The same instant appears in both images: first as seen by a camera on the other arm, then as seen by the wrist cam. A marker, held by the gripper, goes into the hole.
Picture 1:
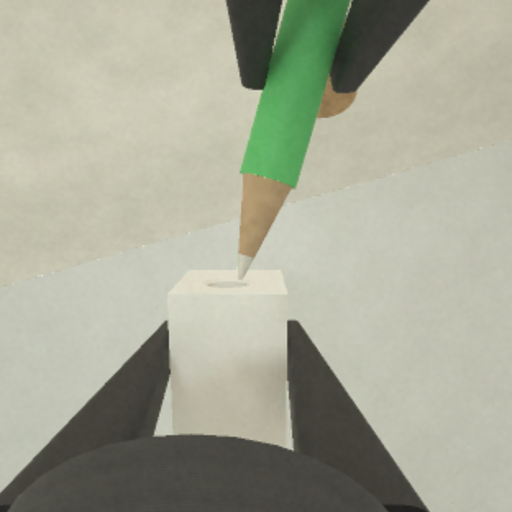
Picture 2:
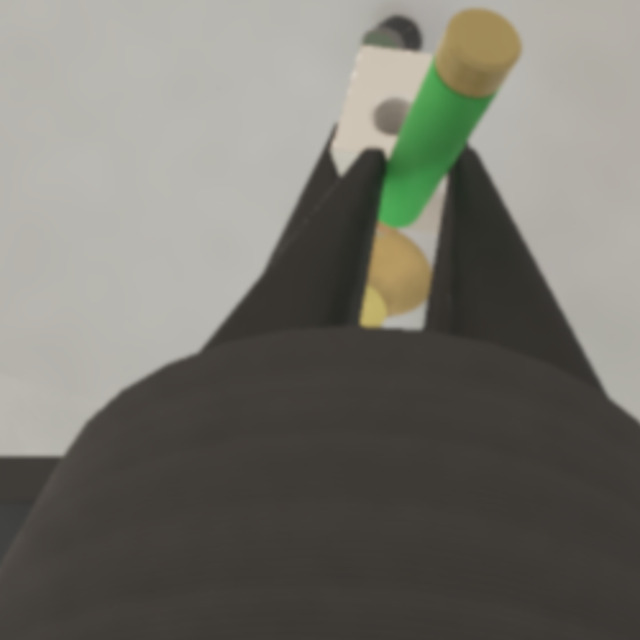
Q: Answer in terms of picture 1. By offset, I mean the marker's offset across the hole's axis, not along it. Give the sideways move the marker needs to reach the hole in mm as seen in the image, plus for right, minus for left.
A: -3.3 mm

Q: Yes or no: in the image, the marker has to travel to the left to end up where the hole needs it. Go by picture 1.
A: Yes

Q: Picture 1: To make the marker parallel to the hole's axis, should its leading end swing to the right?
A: Yes

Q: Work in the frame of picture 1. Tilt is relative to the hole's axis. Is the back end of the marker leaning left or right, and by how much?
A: Right, 16°

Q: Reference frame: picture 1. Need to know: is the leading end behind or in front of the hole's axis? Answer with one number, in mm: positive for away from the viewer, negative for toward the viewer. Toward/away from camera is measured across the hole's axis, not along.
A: -45.8
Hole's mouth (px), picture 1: (227, 282)
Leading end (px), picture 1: (239, 279)
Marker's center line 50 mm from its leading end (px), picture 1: (298, 71)
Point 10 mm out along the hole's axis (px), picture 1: (227, 254)
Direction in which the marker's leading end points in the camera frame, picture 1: [-0.28, 0.95, 0.12]
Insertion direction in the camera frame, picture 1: [0.00, 0.98, 0.19]
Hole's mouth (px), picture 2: (394, 114)
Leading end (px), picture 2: (379, 234)
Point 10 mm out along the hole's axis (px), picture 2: (391, 99)
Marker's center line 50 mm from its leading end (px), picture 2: (419, 161)
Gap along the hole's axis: 10.1 mm
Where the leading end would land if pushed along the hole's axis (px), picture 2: (383, 246)
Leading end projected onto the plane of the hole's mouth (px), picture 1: (240, 319)
